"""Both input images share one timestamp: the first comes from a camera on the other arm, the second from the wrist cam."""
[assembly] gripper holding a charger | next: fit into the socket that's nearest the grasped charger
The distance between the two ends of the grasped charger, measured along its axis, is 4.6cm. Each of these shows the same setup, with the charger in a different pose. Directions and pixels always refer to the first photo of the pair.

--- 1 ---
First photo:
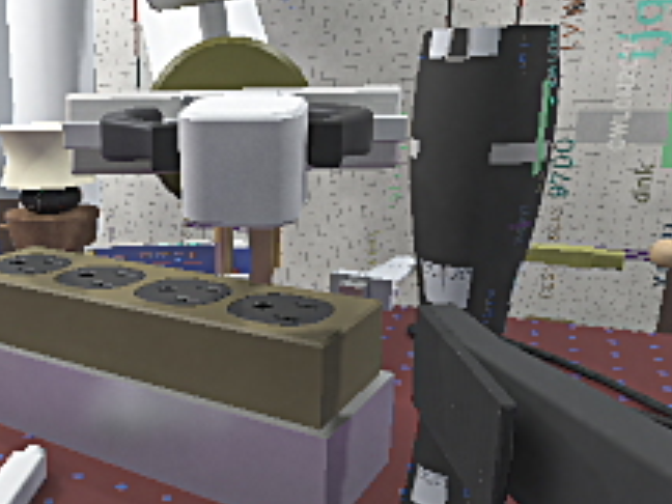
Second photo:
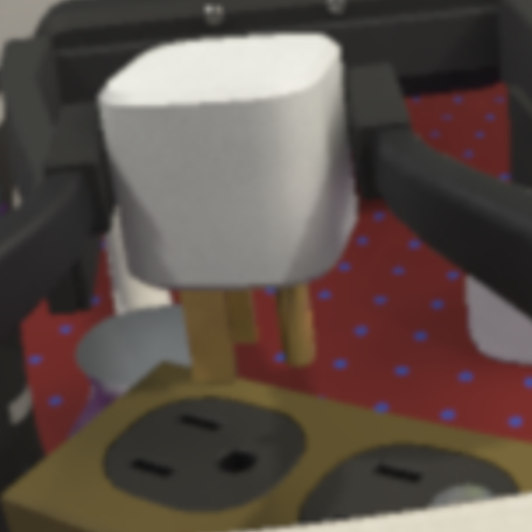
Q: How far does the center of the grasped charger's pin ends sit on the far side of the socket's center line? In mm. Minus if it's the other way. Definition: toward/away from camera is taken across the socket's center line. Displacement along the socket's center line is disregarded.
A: -5.8
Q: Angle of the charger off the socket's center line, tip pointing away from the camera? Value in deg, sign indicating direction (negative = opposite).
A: +6
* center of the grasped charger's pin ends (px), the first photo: (245, 274)
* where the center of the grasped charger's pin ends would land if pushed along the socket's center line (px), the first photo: (245, 314)
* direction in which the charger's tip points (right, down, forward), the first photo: [0.04, 0.91, 0.41]

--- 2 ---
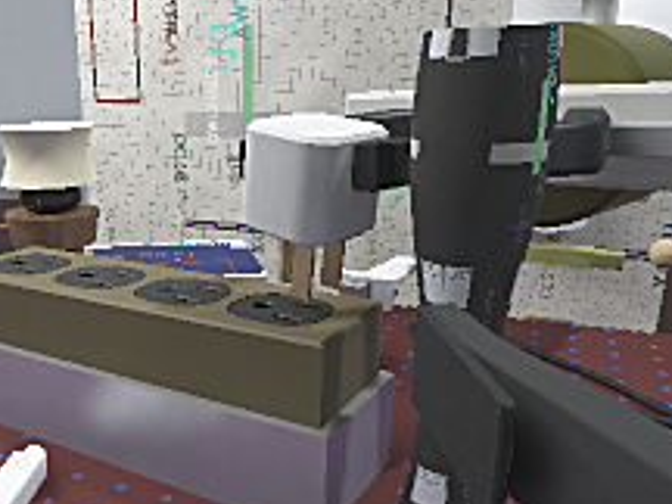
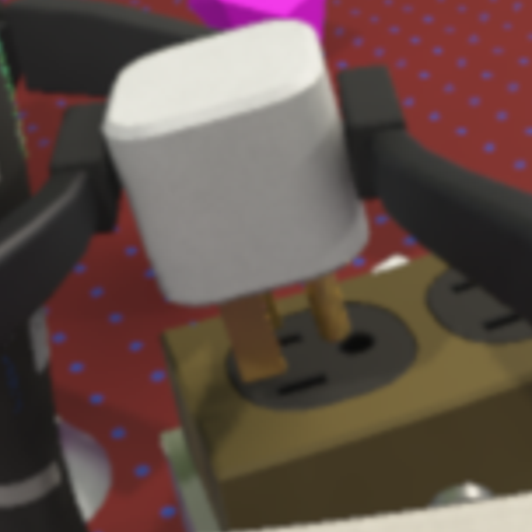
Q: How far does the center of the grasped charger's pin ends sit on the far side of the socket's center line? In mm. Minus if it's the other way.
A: +2.0
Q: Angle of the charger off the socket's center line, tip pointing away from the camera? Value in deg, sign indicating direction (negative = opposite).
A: +6
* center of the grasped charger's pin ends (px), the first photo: (301, 287)
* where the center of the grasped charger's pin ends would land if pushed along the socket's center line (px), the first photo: (300, 306)
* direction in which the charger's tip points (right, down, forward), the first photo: [-0.02, 0.91, 0.42]
